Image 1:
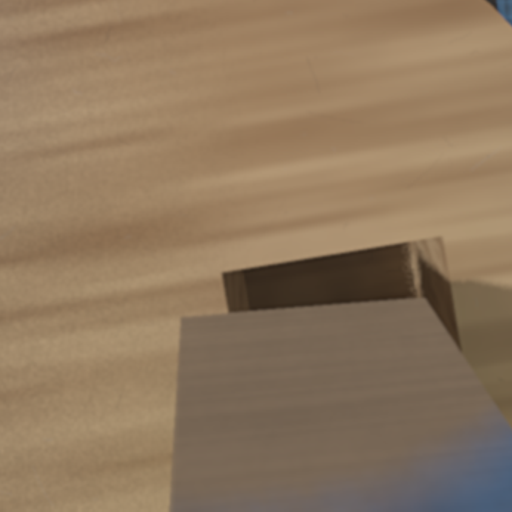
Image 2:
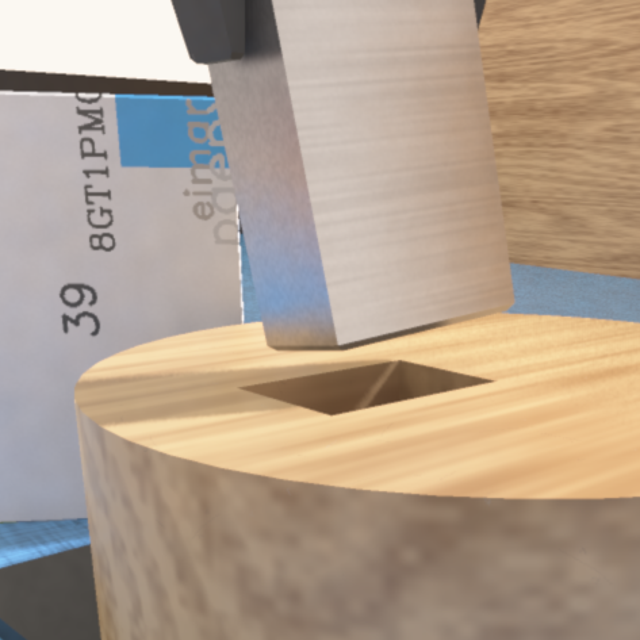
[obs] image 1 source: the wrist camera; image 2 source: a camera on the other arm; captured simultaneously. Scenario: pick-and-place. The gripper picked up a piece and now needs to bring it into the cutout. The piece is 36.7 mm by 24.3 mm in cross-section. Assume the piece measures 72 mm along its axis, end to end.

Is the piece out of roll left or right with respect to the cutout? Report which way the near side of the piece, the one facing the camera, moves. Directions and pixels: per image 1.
right

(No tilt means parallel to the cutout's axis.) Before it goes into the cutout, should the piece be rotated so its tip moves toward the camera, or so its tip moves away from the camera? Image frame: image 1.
It should be rotated so its tip moves away from the camera.

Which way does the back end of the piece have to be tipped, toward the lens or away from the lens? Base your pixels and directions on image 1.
Toward the lens

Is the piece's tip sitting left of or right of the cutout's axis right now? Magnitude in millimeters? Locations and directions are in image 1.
7.6 mm left

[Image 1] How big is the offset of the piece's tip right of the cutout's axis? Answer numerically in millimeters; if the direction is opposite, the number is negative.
-7.6

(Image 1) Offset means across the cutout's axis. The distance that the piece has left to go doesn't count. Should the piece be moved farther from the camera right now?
No

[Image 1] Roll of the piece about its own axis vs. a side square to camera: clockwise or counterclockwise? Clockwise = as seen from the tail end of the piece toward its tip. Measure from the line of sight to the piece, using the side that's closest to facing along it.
clockwise
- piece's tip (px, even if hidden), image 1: [304, 374]
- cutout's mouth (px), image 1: [344, 327]
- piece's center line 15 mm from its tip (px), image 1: [323, 450]
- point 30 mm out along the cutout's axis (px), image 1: [374, 439]
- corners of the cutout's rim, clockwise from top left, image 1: [221, 272], [442, 235], [466, 382], [245, 418]
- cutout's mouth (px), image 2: [370, 384]
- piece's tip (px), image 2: [392, 331]
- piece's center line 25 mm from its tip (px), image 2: [366, 182]
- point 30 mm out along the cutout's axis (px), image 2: [369, 200]
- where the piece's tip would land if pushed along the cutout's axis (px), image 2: [392, 375]
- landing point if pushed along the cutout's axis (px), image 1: [302, 350]
